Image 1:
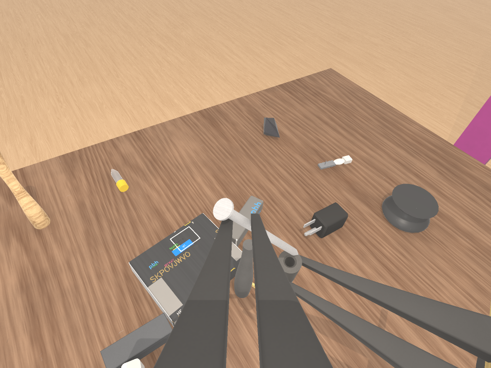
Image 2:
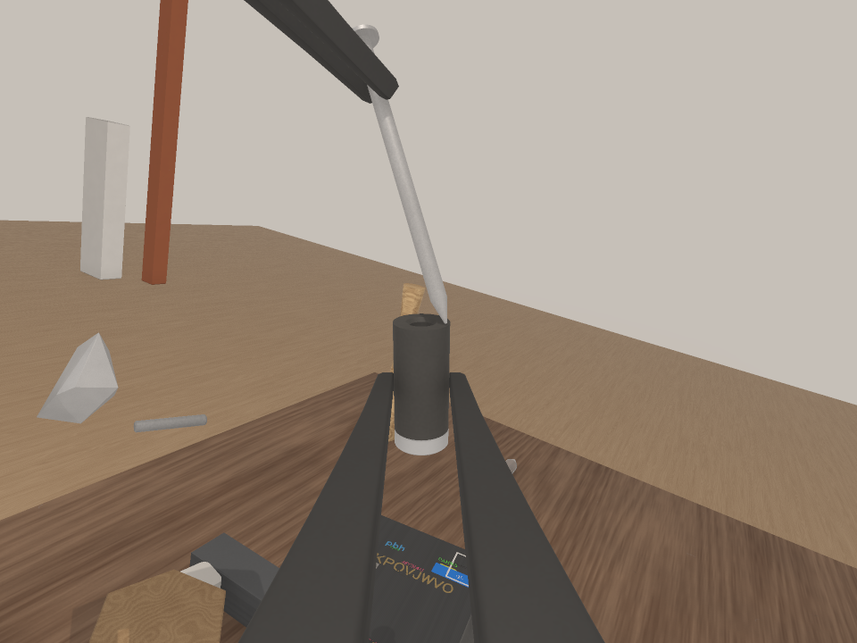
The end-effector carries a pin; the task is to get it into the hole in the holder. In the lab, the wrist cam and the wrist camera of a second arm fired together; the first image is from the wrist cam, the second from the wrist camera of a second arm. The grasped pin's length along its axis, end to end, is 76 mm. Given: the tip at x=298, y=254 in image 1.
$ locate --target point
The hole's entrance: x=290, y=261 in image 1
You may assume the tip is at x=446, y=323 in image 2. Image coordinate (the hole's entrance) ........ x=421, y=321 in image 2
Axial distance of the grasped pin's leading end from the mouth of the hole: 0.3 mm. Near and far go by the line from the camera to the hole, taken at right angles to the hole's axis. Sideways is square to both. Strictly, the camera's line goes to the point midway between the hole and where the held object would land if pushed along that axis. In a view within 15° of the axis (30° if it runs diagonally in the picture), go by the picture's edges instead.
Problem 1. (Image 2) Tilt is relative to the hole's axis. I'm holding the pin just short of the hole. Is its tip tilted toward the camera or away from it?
Toward the camera.
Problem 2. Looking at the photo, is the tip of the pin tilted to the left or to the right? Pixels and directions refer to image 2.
To the right.
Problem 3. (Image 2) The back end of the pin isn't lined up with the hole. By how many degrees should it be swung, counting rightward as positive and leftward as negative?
+16.5°
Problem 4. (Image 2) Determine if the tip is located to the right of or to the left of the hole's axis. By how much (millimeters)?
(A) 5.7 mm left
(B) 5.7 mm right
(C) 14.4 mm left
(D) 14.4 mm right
B
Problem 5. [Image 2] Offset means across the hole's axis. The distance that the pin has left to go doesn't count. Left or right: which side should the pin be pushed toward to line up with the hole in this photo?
left
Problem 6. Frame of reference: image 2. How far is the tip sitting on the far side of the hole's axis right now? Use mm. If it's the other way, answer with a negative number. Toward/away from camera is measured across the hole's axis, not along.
-2.3
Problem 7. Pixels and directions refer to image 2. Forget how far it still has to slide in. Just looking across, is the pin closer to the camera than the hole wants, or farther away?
closer
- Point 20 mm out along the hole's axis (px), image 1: x=295, y=249
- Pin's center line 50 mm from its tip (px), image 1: x=255, y=228
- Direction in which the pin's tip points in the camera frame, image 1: [0.51, 0.40, 0.76]
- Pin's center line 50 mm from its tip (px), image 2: x=388, y=130
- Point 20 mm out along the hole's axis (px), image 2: x=421, y=236
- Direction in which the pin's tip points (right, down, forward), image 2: [0.27, 0.95, -0.17]
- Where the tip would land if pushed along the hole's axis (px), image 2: x=446, y=324
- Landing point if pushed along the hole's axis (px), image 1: x=297, y=254
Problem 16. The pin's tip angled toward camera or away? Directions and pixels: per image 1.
away
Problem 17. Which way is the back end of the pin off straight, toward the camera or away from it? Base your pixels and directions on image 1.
Toward the camera, by 18.6°.
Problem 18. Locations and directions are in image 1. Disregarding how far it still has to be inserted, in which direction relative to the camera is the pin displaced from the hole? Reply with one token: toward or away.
away
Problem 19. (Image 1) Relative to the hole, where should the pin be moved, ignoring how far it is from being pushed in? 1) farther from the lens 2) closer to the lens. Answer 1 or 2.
2
